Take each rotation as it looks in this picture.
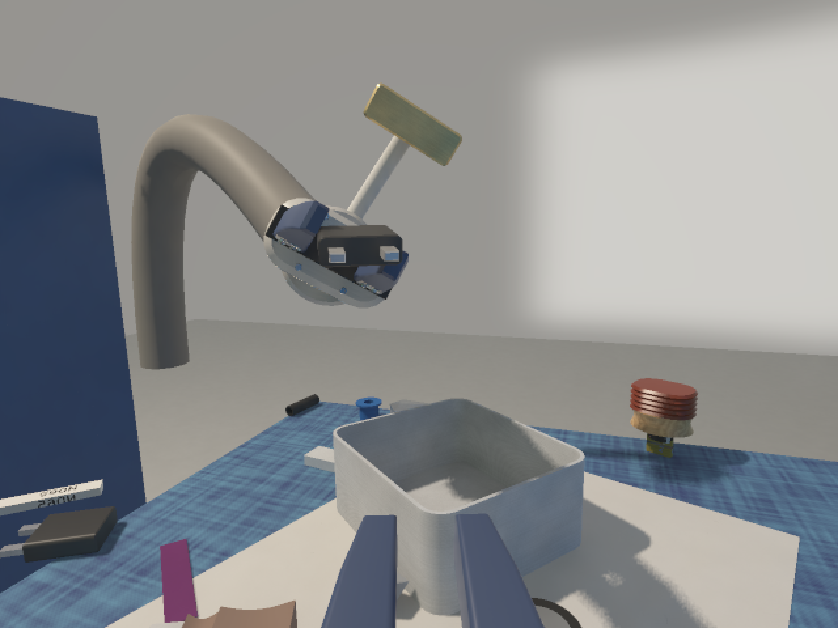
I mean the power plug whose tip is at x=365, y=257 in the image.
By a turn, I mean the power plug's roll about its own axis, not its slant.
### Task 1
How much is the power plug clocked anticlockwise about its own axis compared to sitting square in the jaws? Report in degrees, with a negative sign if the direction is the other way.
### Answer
31

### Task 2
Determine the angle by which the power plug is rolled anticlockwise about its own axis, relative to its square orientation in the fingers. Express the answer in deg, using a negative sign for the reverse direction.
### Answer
31
